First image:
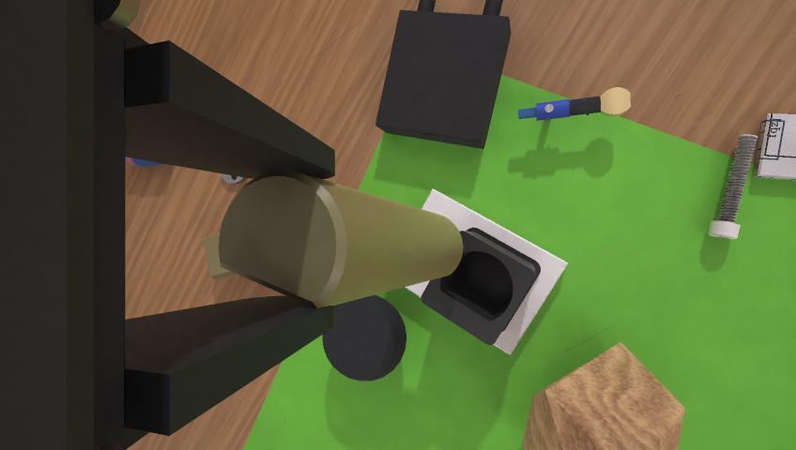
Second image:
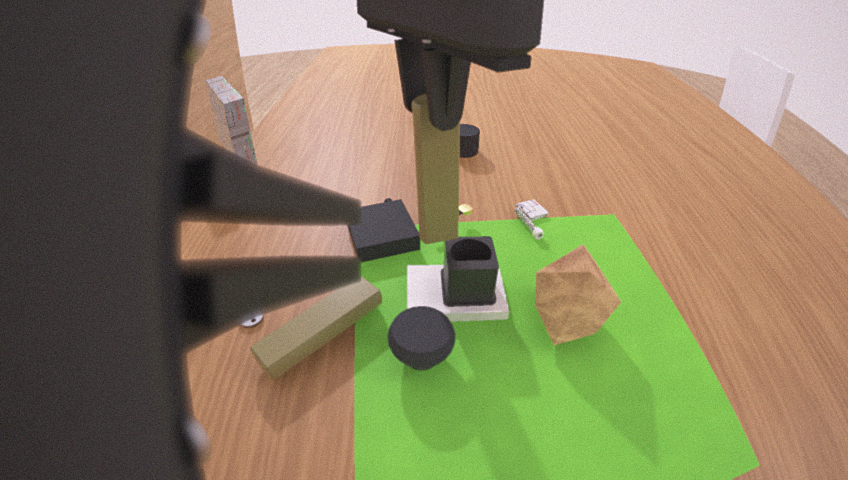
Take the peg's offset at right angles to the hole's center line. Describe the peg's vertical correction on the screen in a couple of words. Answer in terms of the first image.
Move it down
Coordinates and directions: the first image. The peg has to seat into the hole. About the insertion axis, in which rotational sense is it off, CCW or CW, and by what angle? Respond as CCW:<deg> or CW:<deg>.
CCW:12.1
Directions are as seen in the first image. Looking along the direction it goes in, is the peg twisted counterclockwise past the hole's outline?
Yes.
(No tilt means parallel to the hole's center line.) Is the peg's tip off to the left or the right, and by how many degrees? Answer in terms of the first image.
The right, 1.8°
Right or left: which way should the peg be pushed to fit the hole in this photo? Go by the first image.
It should be pushed to the right.
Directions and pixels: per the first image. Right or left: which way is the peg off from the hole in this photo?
It's off to the left.
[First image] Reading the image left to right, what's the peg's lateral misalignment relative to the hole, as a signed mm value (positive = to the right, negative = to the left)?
-15.5 mm
